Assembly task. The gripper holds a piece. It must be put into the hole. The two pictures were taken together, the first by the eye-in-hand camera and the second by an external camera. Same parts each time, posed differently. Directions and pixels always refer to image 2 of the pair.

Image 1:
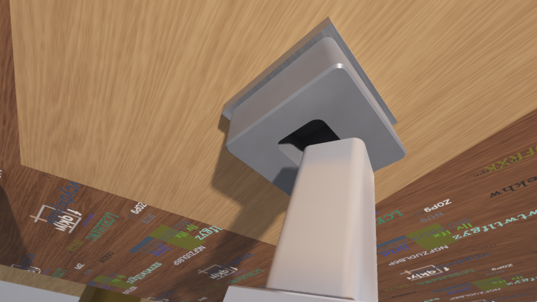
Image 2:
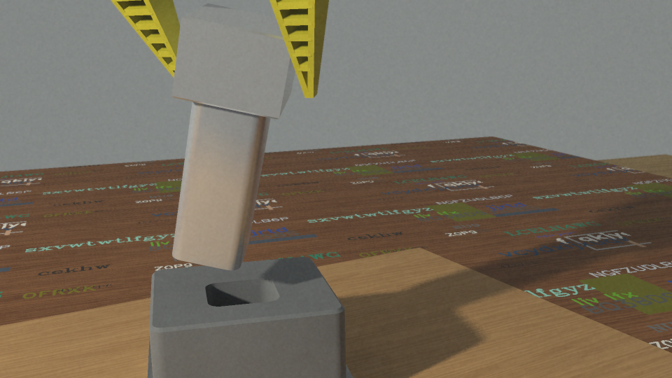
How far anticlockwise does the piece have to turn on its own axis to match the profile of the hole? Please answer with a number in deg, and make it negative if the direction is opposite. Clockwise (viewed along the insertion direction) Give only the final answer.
15
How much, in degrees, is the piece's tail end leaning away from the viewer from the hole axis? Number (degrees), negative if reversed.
-12
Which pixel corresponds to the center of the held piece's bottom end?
[211, 250]
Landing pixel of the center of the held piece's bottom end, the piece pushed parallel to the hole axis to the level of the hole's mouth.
[213, 292]

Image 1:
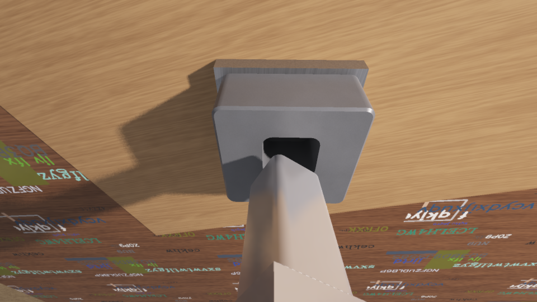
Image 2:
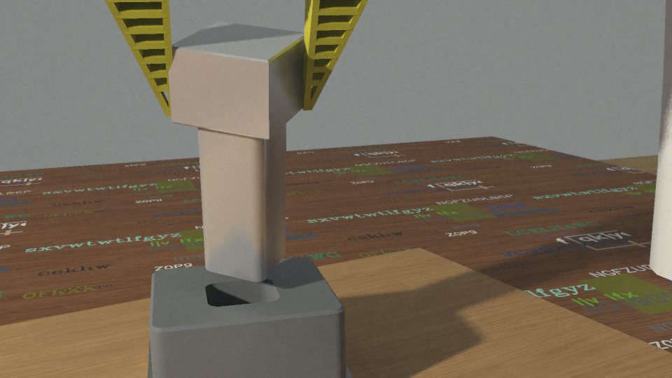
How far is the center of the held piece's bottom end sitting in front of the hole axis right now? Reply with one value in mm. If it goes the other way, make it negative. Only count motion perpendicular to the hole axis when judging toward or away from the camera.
-9.8
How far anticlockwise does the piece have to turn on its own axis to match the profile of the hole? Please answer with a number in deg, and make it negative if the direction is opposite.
32
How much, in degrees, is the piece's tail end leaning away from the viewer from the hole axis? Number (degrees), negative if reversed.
-16
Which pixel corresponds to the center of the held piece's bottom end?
[246, 259]
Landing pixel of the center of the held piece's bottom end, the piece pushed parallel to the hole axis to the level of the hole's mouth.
[247, 285]

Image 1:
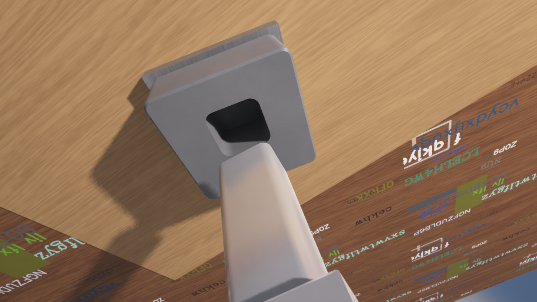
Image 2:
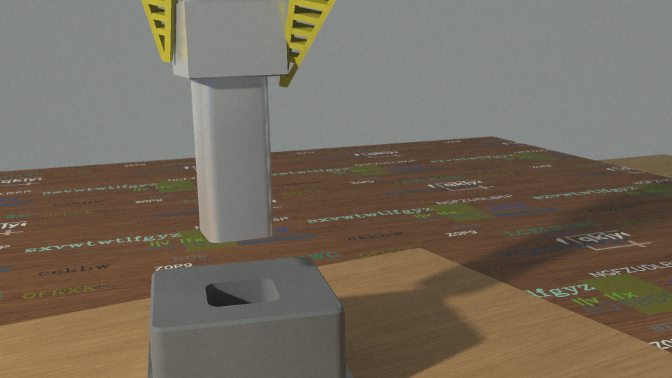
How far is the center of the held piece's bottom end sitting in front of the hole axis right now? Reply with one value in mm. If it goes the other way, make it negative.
-17.3
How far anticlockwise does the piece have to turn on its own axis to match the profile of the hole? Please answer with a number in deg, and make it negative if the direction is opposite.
-8
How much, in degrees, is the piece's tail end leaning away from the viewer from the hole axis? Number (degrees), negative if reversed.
0
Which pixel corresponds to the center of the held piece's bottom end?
[236, 231]
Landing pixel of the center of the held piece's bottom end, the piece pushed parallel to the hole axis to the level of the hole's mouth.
[239, 282]

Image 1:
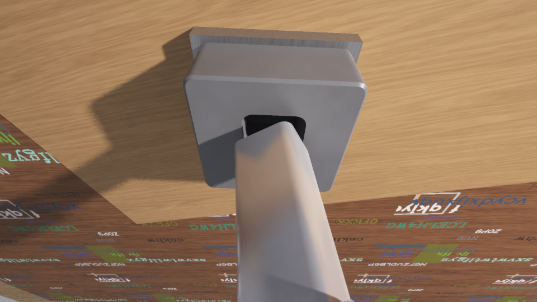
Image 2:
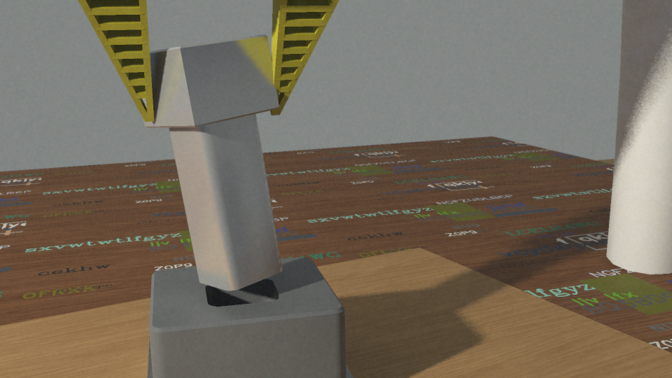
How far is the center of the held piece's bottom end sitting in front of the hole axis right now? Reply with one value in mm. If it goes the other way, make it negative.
0.1
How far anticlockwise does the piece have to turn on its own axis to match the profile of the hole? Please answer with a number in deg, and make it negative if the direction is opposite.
-29
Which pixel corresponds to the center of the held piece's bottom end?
[240, 275]
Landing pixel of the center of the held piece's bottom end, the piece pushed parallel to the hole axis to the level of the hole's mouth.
[241, 291]

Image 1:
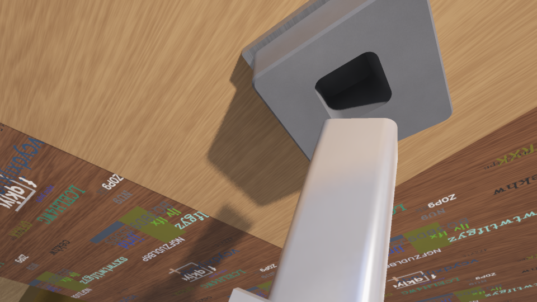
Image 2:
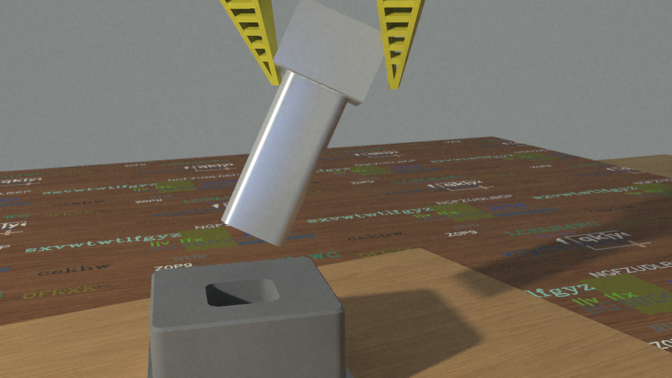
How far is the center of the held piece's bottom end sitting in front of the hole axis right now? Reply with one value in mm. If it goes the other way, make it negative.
-11.5
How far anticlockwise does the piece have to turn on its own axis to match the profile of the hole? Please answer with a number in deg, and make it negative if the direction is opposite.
13
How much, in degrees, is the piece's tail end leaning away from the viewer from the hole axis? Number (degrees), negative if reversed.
4
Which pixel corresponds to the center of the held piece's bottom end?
[254, 230]
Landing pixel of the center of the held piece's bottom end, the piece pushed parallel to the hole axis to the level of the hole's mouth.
[256, 284]
